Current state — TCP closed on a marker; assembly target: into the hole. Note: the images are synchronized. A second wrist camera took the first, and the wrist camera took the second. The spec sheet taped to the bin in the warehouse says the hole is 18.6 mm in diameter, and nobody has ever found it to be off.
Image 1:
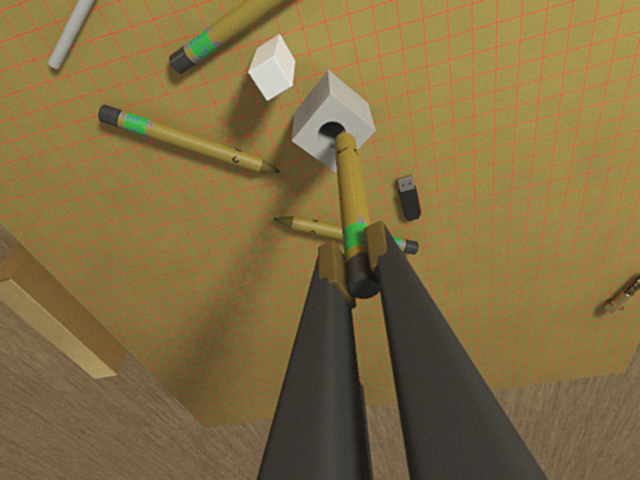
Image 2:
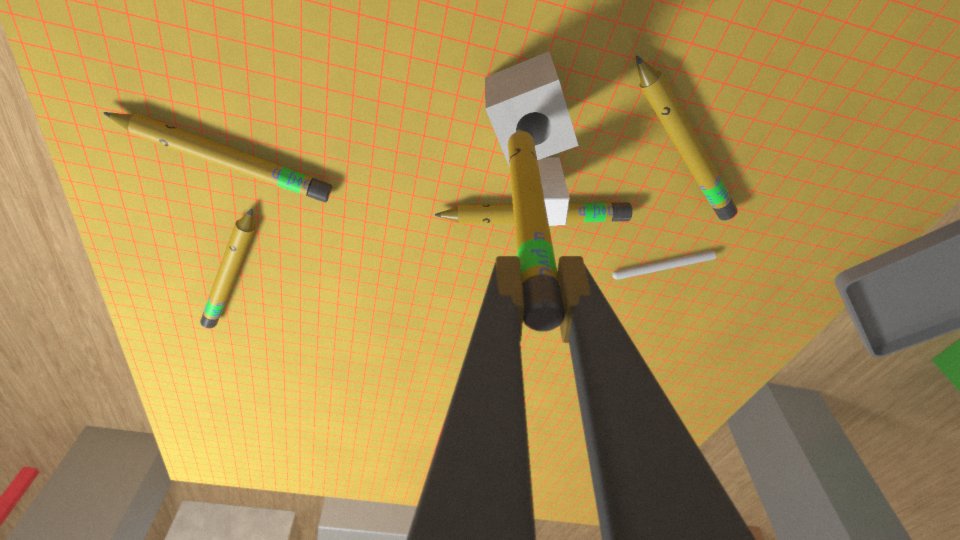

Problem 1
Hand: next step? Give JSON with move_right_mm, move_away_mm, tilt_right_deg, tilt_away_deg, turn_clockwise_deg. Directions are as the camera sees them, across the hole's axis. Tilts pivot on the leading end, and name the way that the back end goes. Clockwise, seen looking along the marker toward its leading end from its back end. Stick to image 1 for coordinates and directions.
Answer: {"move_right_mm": -7.5, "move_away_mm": 2.4, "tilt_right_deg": 0, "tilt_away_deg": 0, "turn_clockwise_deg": 0}

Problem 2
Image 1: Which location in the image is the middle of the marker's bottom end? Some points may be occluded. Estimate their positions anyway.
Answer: (343, 130)

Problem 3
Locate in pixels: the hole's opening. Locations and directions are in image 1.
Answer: (332, 135)

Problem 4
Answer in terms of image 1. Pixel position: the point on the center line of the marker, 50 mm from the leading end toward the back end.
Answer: (348, 171)

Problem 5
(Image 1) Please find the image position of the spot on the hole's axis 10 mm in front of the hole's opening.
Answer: (332, 142)

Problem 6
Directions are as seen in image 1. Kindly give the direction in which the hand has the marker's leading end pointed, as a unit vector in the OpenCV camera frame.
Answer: [0.00, -0.65, 0.76]

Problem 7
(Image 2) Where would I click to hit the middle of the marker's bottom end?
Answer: (518, 129)

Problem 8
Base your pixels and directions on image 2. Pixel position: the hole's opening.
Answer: (533, 129)

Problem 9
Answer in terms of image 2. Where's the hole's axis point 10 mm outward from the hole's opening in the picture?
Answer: (535, 137)

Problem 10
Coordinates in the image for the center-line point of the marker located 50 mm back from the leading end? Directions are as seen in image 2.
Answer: (525, 177)

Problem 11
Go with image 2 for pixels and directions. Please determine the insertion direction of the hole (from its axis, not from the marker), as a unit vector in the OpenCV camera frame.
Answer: [0.00, -0.65, 0.76]

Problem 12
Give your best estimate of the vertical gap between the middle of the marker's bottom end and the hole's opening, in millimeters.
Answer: 1.4 mm

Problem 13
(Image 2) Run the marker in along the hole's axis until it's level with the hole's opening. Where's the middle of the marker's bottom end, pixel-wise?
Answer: (518, 128)

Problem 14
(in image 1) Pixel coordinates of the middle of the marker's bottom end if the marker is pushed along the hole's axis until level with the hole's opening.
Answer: (343, 129)
